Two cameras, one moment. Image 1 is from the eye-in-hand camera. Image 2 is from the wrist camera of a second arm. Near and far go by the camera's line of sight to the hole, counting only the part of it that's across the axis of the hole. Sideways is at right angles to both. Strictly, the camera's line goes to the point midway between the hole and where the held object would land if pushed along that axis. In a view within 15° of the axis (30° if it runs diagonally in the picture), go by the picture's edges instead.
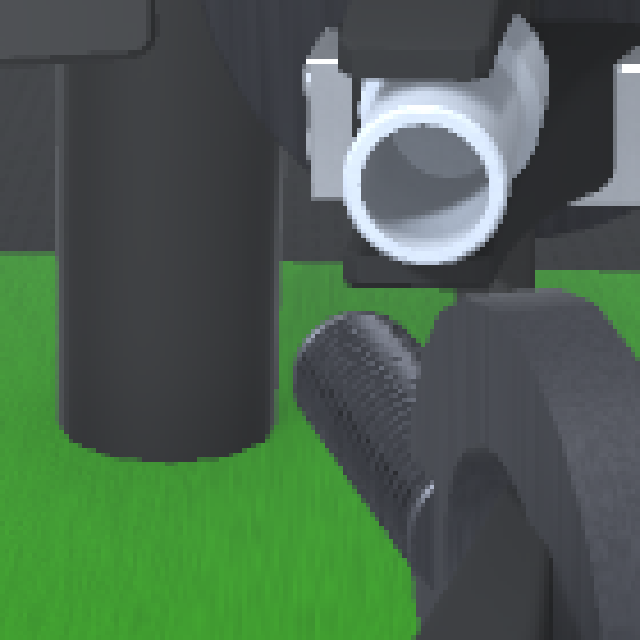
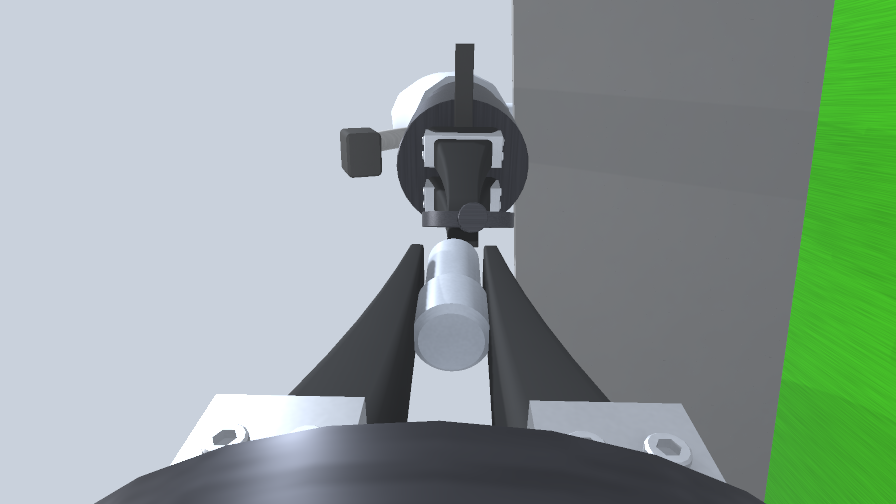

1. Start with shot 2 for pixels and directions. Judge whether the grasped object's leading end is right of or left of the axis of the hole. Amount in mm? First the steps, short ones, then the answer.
Tip at [473, 217], hole at [453, 261]
Gap along the axis ≈ 28.0 mm
Pushed straight in, it lands at [475, 253]
Its miss has a component of 21.7 px right
Scale that way ≈ 3.65 px/mm
Offset = 21.7 / 3.65 = 5.9 mm
So: Right, 5.9 mm
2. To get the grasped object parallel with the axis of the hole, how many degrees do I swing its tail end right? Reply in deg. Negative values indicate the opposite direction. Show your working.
Tip at [473, 217]
30 mm back along its center line: [469, 219]
If it were straight, that would be at [471, 189]
The difference has a component of 2.3 px left
At about 2.66 px/mm, that's 2.3 / 2.66 = 0.9 mm
Its tail end leans asin(0.9 / 30) = 2° that way, so its tip points right
So: +2
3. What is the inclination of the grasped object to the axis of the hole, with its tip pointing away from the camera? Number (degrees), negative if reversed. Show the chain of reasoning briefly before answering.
Tip at [473, 217]
30 mm back along its center line: [469, 219]
If it were straight, that would be at [471, 189]
The difference has a component of 28.2 px farther from the camera
At about 2.52 px/mm, that's 28.2 / 2.52 = 11.2 mm
Its tail end leans asin(11.2 / 30) = 22° that way, so its tip points closer to the camera
So: -22
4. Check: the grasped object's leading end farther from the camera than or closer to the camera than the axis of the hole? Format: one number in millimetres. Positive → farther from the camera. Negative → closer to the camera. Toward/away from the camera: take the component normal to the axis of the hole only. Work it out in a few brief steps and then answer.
Shot 2: tip at [473, 217], hole at [453, 261]
Shot 1: tip at [354, 371], hole at [424, 187]
Let g be the gap along the axis, d the offset away from shot 2's camera, and s the offset to the right in shot 2
s ≈ 5.9 mm
In shot 2 it looks 14.3 mm out along the axis: 0.43 g - 0.9 d + 0.04 s = 14.3
In shot 1 it looks -0.5 mm across the axis (right is positive): 0.96 d + 0.29 s = -0.5
Solving: g = 27.9 mm, d = -2.3 mm
So: -2.3
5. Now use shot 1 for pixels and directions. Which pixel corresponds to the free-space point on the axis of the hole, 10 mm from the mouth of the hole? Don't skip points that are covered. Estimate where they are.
[412, 223]
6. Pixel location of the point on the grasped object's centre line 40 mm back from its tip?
[527, 589]
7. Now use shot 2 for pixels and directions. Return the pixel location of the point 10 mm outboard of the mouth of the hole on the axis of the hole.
[454, 246]
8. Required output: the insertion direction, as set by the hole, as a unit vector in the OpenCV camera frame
[-0.02, 0.41, -0.91]
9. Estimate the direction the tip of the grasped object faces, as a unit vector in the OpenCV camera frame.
[0.00, 0.04, -1.00]
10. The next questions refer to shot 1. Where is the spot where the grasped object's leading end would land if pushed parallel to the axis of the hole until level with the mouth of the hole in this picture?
[396, 253]
